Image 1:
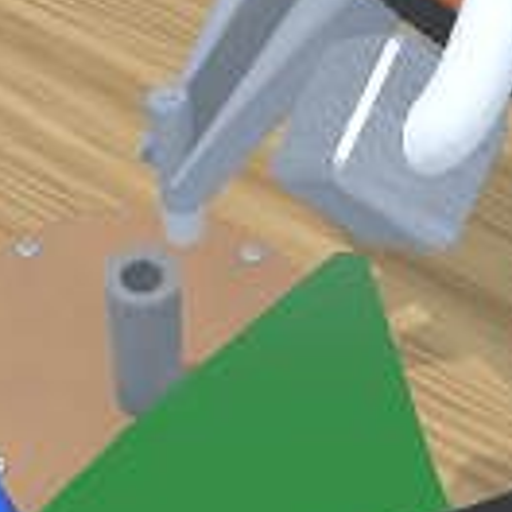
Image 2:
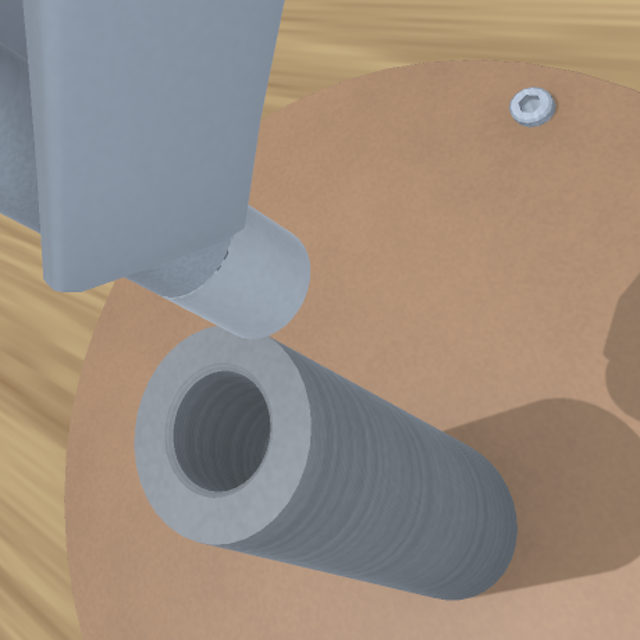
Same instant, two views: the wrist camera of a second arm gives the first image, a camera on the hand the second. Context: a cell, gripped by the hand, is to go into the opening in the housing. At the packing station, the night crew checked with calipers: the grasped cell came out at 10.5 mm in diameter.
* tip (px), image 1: (185, 232)
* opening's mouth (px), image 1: (142, 275)
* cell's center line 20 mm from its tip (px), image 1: (177, 174)
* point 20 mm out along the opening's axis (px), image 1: (139, 223)
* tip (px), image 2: (263, 283)
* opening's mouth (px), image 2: (216, 427)
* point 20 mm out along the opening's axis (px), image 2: (79, 374)
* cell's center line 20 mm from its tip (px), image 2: (108, 193)
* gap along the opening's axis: 7.0 mm
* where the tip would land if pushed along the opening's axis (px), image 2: (302, 307)
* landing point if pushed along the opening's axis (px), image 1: (185, 250)
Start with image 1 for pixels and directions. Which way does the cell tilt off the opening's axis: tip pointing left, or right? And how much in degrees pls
right, 5 degrees
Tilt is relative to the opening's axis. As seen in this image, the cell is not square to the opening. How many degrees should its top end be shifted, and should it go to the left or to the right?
5 degrees, to the right
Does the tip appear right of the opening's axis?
yes
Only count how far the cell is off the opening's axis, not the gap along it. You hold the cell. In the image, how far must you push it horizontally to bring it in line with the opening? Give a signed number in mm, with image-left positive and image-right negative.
+11.7 mm
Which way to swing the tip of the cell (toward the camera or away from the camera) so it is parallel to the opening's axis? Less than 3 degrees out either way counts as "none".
away
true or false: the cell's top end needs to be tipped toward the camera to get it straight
true
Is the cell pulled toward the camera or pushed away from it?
pushed
